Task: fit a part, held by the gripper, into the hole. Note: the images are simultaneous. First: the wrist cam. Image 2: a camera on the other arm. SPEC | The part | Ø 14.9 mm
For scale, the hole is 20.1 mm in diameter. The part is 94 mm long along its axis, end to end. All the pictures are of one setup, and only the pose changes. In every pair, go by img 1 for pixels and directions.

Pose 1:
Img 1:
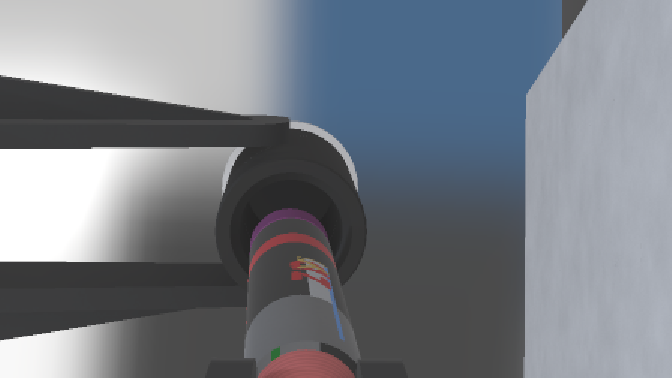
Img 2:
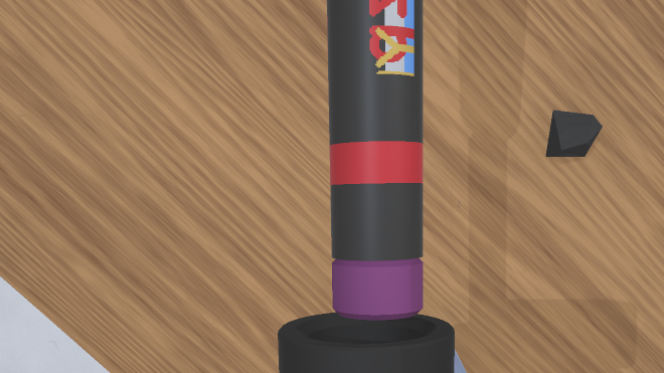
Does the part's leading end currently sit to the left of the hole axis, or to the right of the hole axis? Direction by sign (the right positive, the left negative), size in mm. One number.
-0.3
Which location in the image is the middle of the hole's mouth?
(291, 232)
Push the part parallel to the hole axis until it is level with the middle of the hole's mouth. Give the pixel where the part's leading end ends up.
(289, 243)

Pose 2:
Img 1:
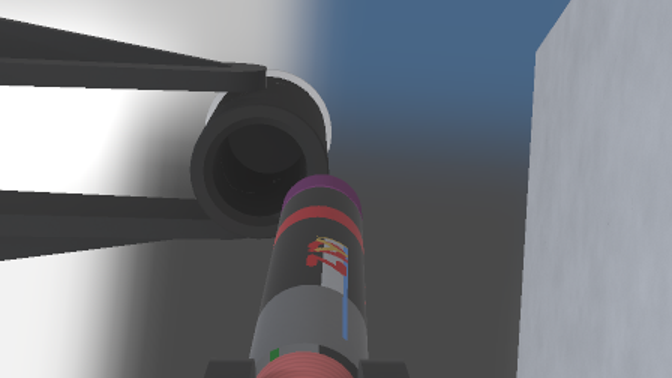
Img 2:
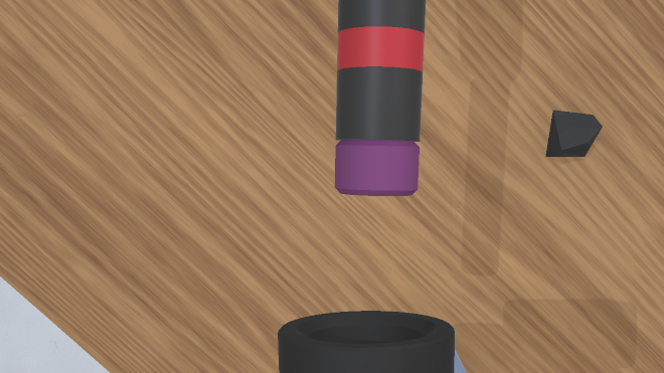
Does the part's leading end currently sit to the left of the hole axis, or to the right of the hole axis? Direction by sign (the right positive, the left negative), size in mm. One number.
12.9
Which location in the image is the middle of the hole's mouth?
(259, 172)
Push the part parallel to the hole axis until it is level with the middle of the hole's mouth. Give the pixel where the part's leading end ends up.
(320, 184)

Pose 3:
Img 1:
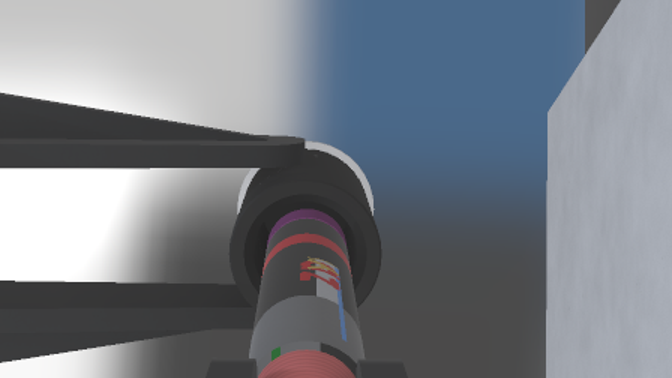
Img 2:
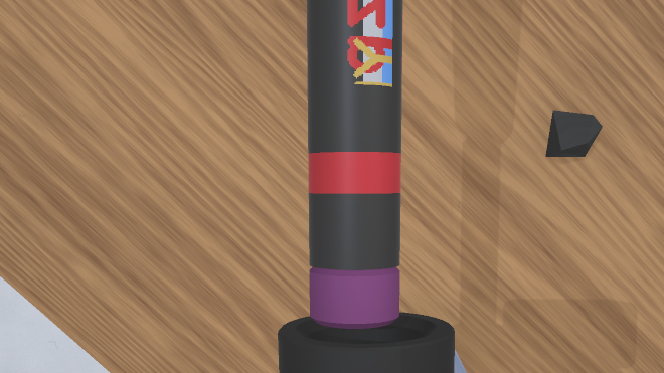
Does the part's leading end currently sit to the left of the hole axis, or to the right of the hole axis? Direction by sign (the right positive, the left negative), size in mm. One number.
0.3
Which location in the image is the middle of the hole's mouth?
(305, 254)
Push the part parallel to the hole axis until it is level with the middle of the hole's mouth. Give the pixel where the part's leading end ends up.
(306, 245)

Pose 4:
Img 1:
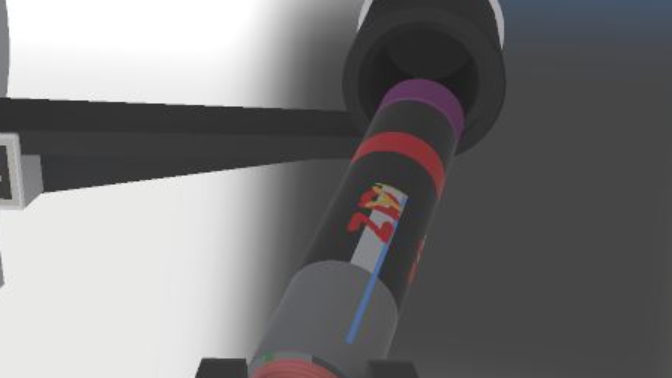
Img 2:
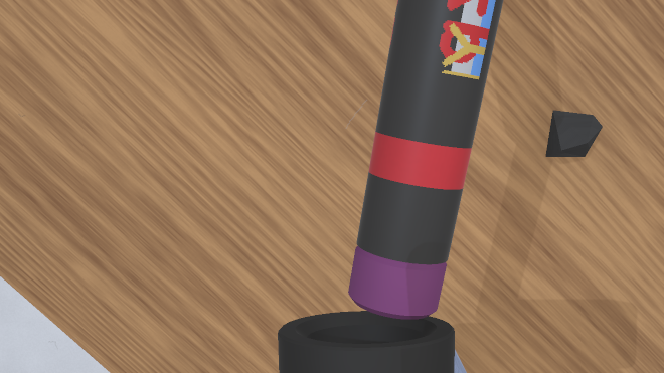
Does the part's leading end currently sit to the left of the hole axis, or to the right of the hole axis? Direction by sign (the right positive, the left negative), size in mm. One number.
0.6
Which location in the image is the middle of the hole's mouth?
(422, 85)
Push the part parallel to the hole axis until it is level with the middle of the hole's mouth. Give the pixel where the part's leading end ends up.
(423, 109)
